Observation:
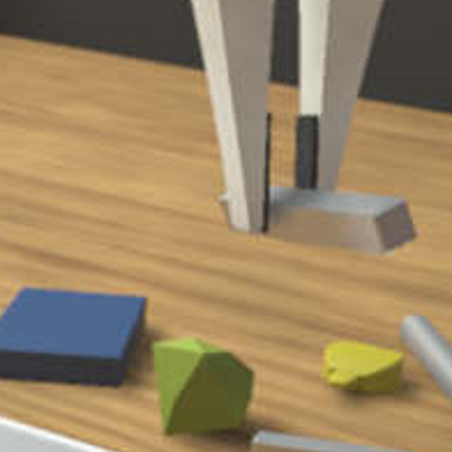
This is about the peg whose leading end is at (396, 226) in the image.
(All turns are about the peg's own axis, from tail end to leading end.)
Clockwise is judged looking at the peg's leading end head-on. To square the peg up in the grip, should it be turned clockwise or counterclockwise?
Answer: clockwise
